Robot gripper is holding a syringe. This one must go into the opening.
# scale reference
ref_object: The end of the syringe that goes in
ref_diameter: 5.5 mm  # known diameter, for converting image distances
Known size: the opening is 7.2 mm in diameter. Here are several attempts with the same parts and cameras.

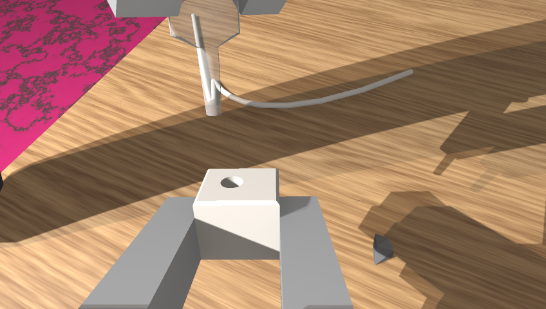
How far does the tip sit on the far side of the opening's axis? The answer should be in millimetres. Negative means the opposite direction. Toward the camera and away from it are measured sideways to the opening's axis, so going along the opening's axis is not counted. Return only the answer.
-1.3

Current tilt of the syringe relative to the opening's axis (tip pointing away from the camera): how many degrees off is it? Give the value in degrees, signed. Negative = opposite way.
0
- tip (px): [214, 113]
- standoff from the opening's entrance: 23.5 mm

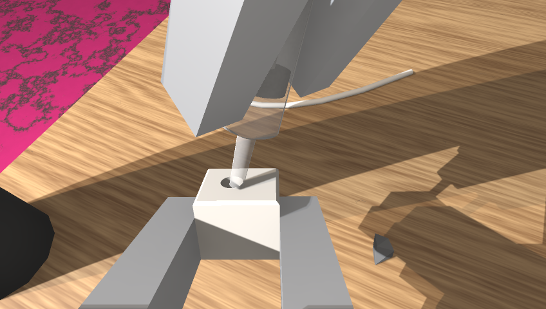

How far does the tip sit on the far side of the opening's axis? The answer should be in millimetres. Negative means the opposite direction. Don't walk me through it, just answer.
-3.3

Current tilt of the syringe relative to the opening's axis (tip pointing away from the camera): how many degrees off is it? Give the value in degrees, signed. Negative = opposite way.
4
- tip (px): [236, 185]
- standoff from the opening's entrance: 0.7 mm

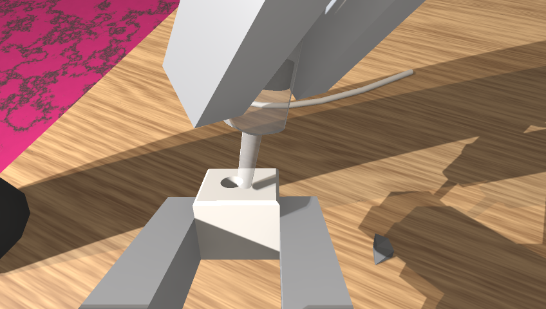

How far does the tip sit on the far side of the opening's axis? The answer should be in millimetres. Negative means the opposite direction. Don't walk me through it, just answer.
-5.9

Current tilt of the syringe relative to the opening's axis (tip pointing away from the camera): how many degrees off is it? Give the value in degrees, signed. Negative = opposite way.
2
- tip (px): [244, 184]
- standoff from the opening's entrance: 2.2 mm

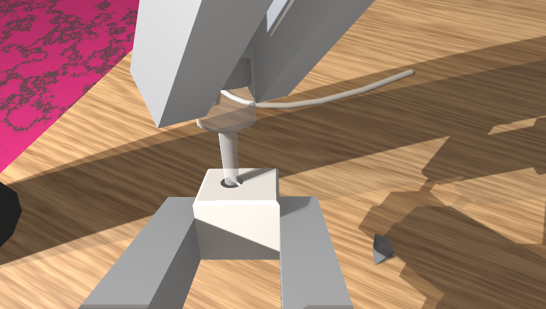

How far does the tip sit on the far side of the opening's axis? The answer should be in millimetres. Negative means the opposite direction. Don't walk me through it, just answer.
0.0

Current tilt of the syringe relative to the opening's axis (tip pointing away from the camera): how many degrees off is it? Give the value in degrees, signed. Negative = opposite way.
0
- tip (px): [231, 181]
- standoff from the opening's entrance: 0.1 mm

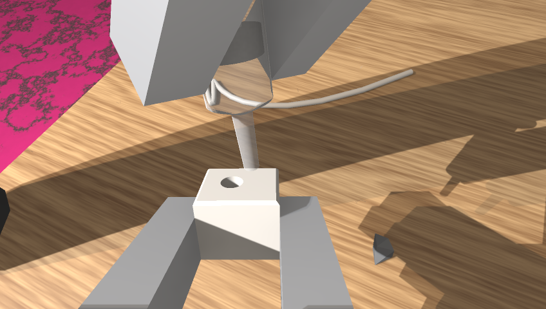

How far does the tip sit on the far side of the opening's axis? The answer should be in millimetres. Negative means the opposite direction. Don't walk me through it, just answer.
-7.3

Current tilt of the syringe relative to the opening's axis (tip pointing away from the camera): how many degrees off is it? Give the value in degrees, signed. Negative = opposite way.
6
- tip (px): [251, 166]
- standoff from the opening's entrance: 9.0 mm

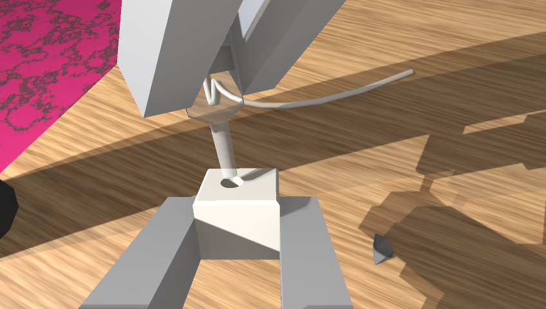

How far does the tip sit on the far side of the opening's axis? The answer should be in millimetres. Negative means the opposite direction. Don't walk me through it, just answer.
-1.6

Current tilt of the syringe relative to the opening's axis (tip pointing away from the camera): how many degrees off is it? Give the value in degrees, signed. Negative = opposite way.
-12
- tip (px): [230, 176]
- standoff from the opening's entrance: 3.1 mm
